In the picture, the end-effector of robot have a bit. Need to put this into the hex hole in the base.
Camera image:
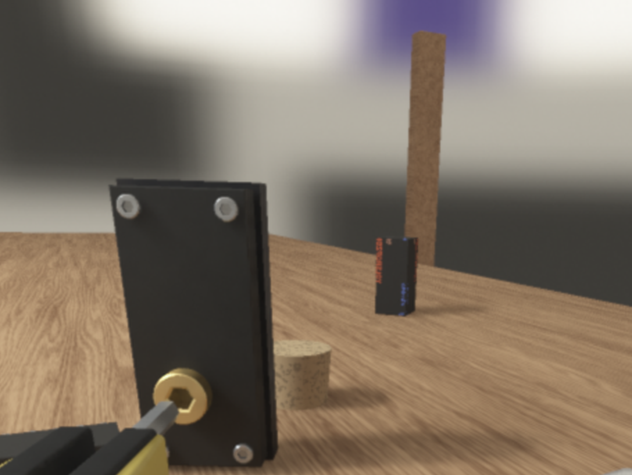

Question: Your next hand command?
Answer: It's lined up and straight, so slide it straight in.

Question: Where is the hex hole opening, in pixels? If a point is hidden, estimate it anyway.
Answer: [179, 399]

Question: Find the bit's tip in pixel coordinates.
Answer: [168, 411]

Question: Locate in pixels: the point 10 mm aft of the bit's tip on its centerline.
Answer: [157, 422]

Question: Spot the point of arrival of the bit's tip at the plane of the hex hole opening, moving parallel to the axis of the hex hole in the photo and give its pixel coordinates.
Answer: [180, 399]

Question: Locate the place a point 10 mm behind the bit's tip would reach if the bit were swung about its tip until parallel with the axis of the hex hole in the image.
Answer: [156, 422]
